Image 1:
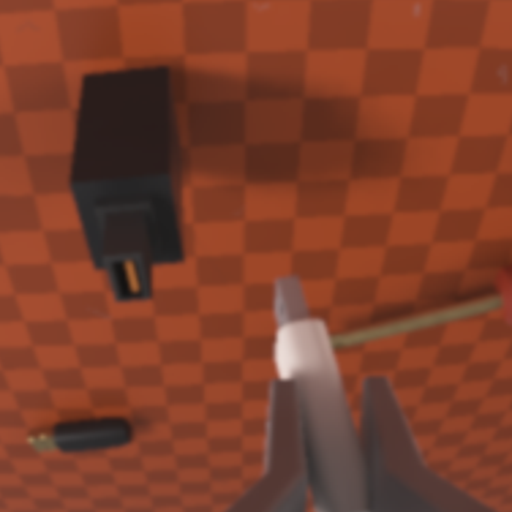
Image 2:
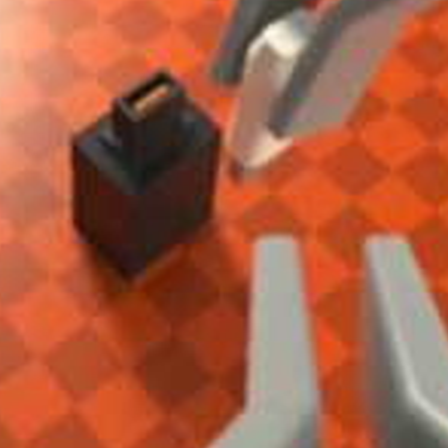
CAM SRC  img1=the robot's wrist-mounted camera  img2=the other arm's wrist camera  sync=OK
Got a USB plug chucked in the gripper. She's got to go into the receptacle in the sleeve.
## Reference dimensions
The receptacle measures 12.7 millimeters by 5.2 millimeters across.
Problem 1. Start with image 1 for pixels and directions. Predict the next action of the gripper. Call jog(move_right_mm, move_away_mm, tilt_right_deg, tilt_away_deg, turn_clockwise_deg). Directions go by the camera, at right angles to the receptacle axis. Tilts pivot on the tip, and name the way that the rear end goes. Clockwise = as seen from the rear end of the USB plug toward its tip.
jog(-33.2, 1.8, -6, -1, -3)

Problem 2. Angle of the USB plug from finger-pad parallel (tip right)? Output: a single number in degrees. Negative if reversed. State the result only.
-10
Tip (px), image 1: (286, 293)
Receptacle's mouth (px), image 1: (128, 280)
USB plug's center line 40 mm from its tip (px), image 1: (333, 465)
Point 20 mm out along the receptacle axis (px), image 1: (126, 357)
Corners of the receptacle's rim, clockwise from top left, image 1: (111, 262), (135, 260), (144, 297), (121, 299)
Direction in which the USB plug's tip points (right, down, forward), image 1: [-0.19, -0.71, 0.67]
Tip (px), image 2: (252, 166)
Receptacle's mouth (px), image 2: (149, 92)
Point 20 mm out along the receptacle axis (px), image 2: (152, 37)
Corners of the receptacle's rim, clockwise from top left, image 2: (121, 100), (162, 71), (177, 85), (136, 114)
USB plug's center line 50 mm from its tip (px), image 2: (293, 37)
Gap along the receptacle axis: 7.4 mm
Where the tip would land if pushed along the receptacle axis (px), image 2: (249, 185)
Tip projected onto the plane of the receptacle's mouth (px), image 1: (282, 266)

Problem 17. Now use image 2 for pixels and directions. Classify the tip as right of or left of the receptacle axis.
Right

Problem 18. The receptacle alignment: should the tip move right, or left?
Left
